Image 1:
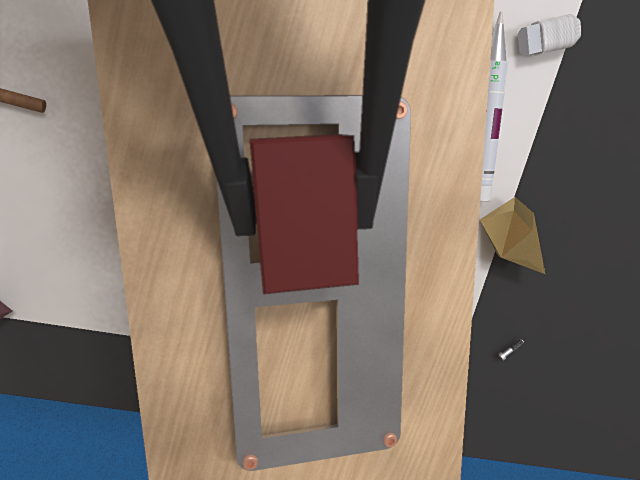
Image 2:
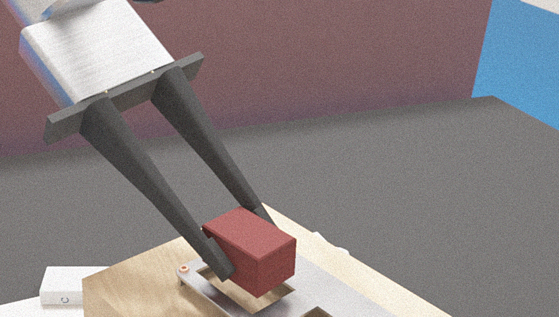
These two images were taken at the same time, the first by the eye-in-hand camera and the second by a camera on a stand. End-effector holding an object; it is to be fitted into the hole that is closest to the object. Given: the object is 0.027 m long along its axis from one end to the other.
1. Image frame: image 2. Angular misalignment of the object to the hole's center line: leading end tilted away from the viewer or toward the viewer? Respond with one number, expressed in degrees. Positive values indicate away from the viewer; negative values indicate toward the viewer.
2
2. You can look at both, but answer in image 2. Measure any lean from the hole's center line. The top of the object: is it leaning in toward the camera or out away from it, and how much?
In toward the camera, 2 degrees
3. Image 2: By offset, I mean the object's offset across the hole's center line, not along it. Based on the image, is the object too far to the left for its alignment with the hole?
No
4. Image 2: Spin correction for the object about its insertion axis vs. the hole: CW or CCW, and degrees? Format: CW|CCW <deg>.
CW 2
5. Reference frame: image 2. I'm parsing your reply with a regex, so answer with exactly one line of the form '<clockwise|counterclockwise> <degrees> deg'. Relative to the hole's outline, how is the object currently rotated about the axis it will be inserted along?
counterclockwise 2 deg
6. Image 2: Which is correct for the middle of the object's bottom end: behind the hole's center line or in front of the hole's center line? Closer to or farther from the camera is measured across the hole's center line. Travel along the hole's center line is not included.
In front
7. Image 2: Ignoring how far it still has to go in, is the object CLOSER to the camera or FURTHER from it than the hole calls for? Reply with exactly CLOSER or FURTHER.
CLOSER
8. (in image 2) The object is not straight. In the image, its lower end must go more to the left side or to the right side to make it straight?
left
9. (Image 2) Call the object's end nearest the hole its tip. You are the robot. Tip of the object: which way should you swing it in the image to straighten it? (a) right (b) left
b
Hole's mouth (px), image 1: [293, 194]
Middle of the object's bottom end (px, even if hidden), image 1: [298, 202]
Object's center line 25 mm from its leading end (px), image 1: [306, 216]
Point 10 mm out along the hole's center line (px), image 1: [298, 198]
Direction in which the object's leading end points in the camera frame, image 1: [-0.15, -0.24, 0.96]
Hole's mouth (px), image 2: [244, 280]
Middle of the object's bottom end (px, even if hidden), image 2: [247, 269]
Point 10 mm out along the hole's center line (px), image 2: [245, 266]
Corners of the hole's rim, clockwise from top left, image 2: [194, 271], [238, 250], [296, 289], [252, 314]
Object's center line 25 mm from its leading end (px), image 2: [248, 234]
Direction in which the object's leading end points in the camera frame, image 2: [-0.04, 0.88, 0.48]
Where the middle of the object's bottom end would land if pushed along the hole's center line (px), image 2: [247, 281]
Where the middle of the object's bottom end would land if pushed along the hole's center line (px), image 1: [294, 199]
